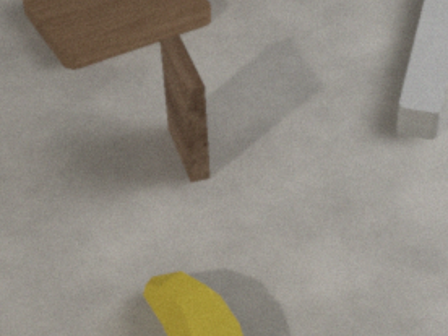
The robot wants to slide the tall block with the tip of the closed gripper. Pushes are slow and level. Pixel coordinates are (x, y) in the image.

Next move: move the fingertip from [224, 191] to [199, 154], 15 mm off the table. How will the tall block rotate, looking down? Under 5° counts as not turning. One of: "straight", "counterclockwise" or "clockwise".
straight
